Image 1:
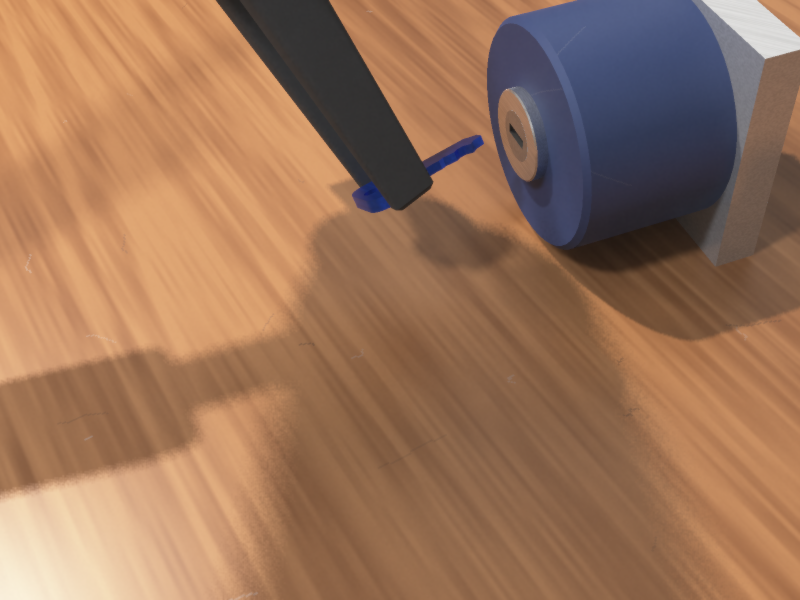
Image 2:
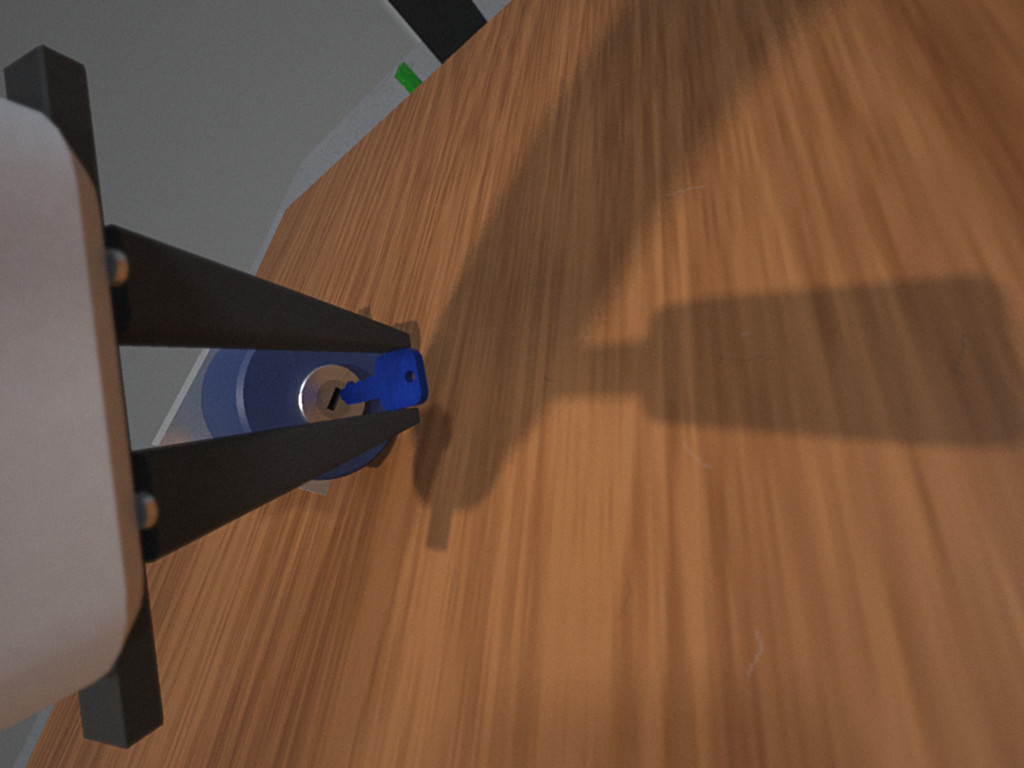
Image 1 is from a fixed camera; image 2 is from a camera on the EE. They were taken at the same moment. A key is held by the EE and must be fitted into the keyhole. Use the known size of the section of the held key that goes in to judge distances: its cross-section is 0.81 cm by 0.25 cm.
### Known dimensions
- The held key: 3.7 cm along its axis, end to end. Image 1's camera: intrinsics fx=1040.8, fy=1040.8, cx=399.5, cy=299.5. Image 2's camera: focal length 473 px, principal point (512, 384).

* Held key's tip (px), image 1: (480, 139)
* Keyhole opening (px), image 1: (516, 136)
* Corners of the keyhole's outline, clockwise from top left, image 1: (509, 122), (523, 141), (522, 149), (509, 131)
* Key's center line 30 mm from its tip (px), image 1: (384, 191)
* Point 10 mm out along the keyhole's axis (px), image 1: (481, 145)
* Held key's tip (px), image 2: (343, 394)
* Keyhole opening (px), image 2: (334, 399)
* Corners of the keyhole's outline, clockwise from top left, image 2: (335, 386), (342, 390), (333, 411), (326, 408)
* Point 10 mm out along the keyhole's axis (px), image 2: (348, 398)
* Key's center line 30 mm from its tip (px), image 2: (405, 378)
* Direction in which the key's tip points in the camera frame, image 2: [-0.84, 0.18, 0.52]
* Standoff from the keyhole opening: 10 mm
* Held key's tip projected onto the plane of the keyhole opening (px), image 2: (328, 395)
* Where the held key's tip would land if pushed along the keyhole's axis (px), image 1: (517, 129)
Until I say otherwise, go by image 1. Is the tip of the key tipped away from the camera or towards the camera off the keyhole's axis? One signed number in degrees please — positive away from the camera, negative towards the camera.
4.5
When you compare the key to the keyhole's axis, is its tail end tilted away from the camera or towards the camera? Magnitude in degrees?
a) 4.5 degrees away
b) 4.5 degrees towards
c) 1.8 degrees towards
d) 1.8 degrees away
b
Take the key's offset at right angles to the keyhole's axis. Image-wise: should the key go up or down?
Down
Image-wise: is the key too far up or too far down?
Too far up
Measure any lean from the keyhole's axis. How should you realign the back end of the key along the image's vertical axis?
Tilt it up
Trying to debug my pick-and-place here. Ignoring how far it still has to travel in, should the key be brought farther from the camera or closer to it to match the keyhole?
Farther
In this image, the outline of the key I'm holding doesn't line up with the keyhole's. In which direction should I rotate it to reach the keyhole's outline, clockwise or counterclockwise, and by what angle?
Clockwise, 29.6°.
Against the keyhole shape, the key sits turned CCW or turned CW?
CCW
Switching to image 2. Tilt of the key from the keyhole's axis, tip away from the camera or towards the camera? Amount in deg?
Towards, 11.3 degrees
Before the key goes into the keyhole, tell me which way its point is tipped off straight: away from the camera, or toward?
Toward
